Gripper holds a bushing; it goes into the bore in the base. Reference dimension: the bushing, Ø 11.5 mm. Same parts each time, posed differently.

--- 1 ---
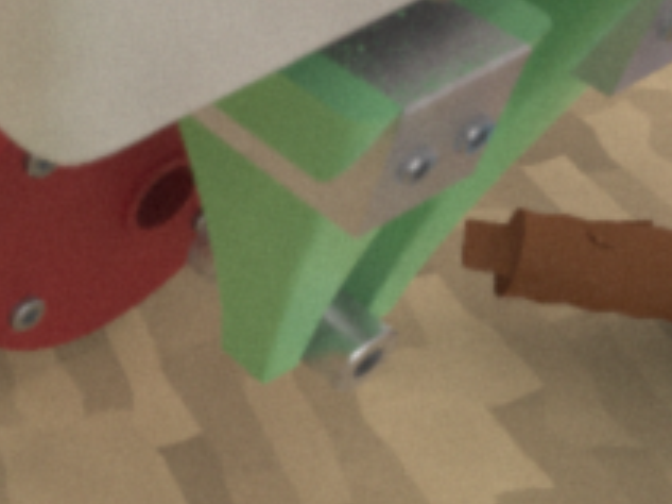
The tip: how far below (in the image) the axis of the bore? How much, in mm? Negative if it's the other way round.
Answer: 0.0
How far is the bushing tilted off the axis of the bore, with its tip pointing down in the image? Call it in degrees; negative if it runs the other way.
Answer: 0
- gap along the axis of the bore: 11.5 mm

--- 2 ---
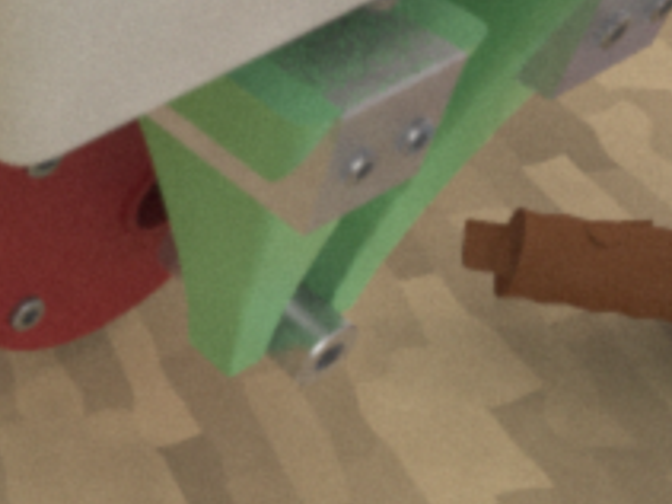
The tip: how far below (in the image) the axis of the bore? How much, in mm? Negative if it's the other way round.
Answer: 2.7
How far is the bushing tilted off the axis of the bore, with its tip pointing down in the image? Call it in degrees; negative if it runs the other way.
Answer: 0
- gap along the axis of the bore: 5.7 mm

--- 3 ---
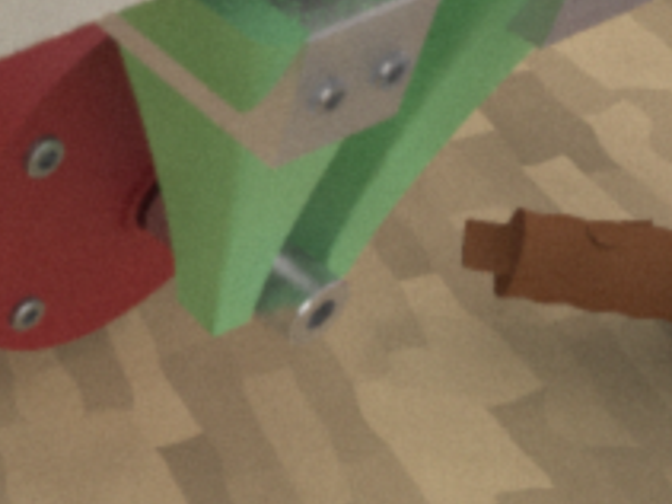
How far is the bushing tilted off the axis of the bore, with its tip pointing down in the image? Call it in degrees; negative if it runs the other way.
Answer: 2
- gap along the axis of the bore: 2.2 mm

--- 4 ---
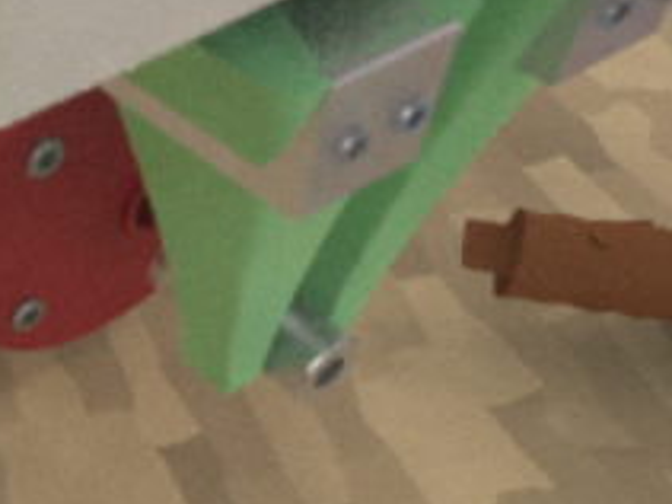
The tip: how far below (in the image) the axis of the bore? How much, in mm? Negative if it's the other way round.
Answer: 5.4
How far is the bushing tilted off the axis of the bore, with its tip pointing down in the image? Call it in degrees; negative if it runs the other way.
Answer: 2
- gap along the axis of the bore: 10.6 mm

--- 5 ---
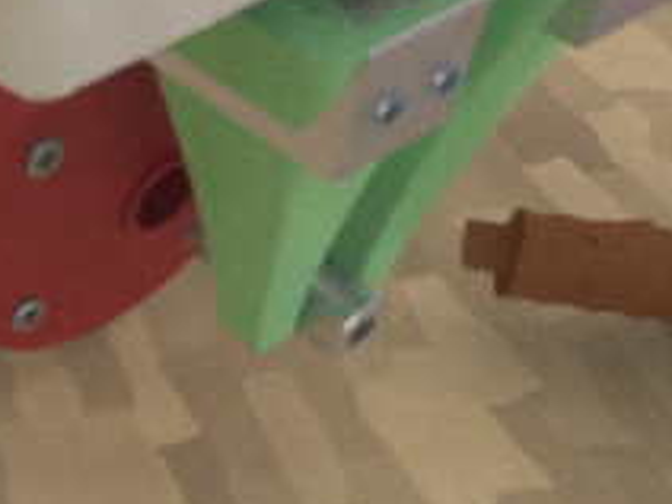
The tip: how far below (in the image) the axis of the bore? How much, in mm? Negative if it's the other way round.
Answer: -1.9
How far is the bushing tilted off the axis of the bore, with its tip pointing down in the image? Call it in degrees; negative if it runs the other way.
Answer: 2
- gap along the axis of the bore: 6.8 mm

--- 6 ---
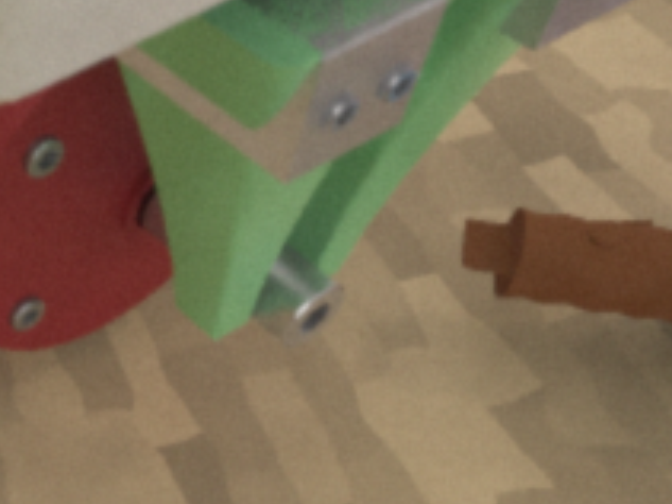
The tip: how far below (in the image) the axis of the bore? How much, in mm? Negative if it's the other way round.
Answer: -0.1
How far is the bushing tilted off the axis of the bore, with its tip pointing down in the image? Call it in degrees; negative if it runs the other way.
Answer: 0
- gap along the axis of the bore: 1.2 mm

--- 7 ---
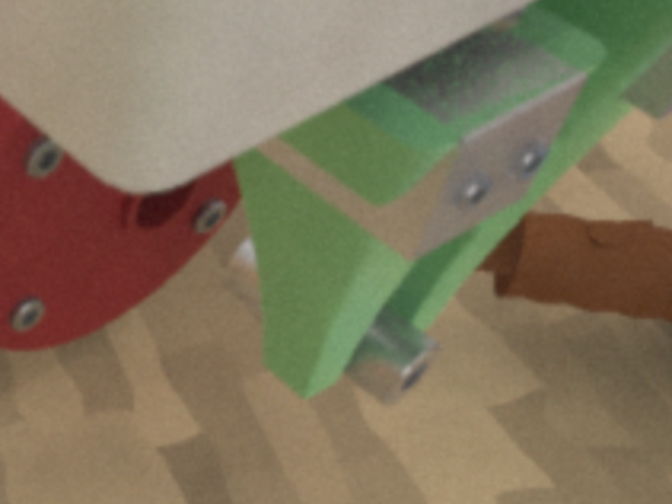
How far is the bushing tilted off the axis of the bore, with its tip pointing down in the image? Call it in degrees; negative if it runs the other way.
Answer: 4
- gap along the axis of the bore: 15.4 mm

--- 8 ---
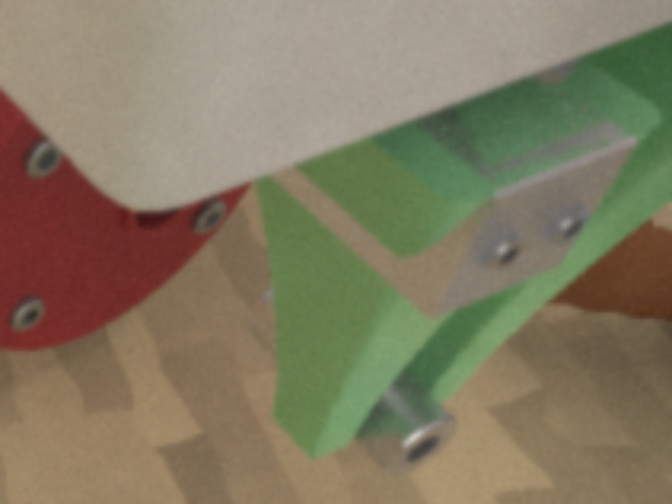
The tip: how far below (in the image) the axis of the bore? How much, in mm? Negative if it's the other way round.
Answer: 1.9
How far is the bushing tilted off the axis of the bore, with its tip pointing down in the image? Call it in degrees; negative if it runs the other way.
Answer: -4
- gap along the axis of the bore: 25.4 mm
